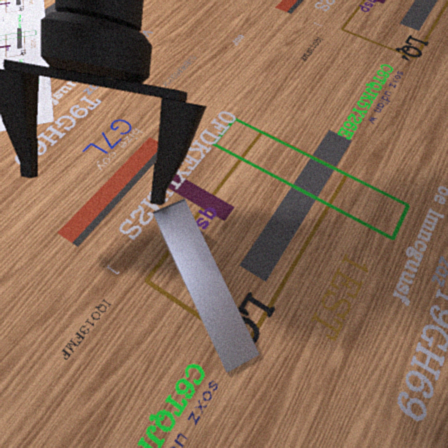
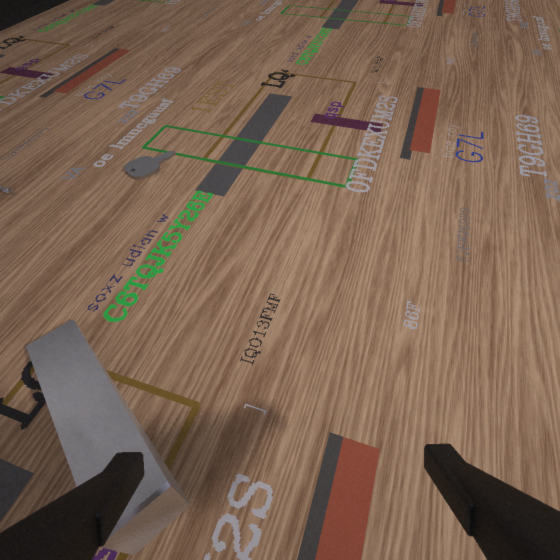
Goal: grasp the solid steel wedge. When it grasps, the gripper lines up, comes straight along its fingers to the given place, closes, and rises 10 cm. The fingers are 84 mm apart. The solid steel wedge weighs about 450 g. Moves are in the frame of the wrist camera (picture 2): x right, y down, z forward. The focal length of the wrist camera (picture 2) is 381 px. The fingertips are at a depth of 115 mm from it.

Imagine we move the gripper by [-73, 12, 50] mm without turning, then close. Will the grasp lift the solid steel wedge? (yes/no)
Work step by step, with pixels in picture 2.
Open fingertips: [16, 435] and [210, 430]
Their height above the table: 9 mm
Way in: clear.
The fingers overlap it by 39 mm from their tips.
Width at the pads: 52 mm
Once gripped, the pads press on it about 5° from head-on.
Weight: about 450 g
Center of mass: [105, 435]
The pads can hold that.
Answer: yes

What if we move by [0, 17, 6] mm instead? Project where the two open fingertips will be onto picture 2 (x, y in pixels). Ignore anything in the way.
[150, 510] and [416, 502]

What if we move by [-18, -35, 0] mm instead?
[85, 347] and [364, 339]
